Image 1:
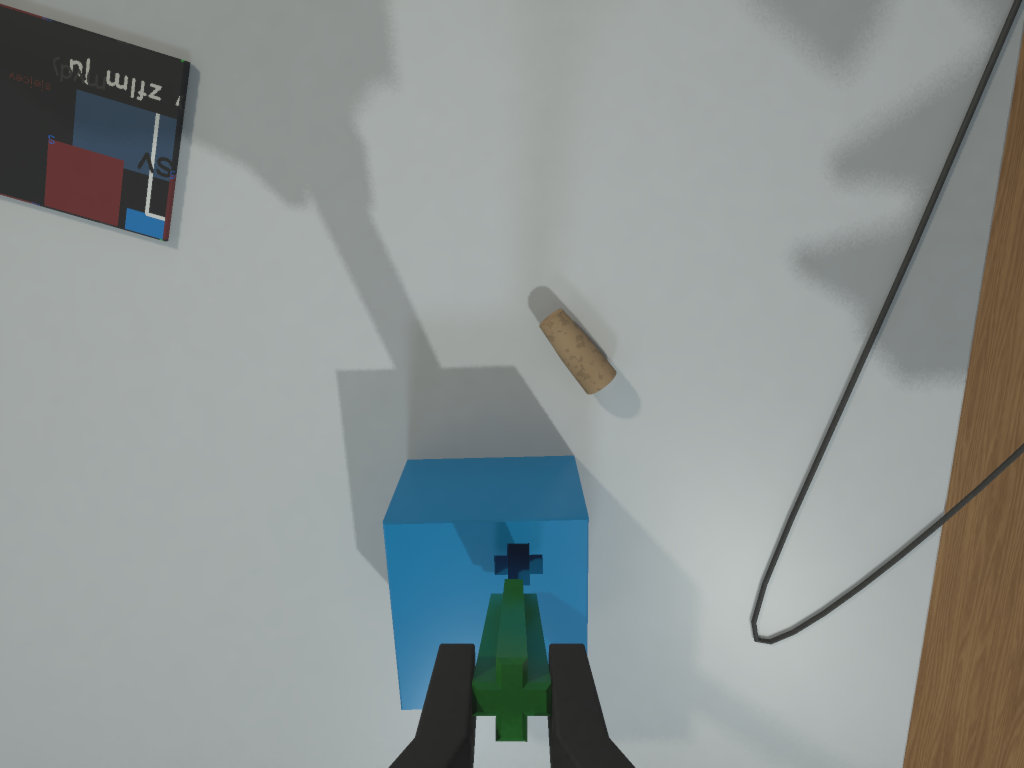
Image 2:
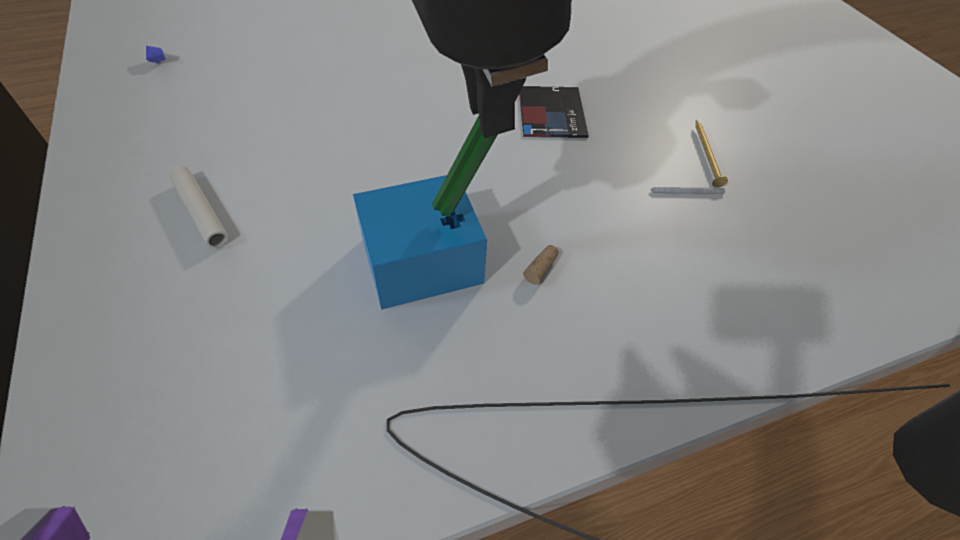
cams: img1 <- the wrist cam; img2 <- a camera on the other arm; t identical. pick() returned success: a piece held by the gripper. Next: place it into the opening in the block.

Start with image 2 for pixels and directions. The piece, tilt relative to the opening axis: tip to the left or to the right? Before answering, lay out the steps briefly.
Tip at (441, 209)
50 mm back along its center line: (478, 144)
If it were straight, that would be at (439, 143)
The difference has a component of 38.4 px to the right
At about 1.86 px/mm, that's 38.4 / 1.86 = 20.6 mm
Its tail end leans asin(20.6 / 50) = 24° that way, so its tip points to the left
So: left
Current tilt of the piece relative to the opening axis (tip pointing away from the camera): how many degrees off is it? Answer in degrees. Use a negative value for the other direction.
-7
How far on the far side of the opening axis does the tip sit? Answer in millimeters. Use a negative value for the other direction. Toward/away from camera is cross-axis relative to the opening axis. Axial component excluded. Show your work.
Image 2: tip at (441, 209), opening at (452, 219)
Image 1: tip at (513, 602), opening at (518, 564)
Let g be the gap along the axis, d the offset away from image 2's camera, and s the offset to the right in image 2
s ≈ -6.5 mm
In image 2 it looks 6.3 mm out along the axis: 0.68 g + 0.74 d + 0.01 s = 6.3
In image 1 it looks -1.6 mm across the axis (right is positive): -0.97 d + 0.26 s = -1.6
Solving: g = 9.5 mm, d = -0.1 mm
So: -0.1
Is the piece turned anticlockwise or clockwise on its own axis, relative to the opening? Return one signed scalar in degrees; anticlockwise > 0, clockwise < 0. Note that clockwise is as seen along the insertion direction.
-2
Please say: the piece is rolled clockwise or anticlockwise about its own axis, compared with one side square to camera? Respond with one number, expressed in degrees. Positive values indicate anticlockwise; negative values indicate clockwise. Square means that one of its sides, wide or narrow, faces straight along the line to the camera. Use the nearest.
34
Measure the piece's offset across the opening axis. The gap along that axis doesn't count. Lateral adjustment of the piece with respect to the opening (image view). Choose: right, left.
Right
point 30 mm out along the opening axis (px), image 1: (519, 631)
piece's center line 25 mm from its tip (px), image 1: (513, 622)
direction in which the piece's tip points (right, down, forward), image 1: [0.01, 0.14, 0.99]
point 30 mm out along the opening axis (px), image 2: (452, 184)
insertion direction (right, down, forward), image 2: [-0.03, 0.60, 0.80]
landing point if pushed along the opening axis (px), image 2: (442, 220)
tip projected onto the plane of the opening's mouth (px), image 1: (513, 582)
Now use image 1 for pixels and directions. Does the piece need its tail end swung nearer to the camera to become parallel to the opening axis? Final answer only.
no
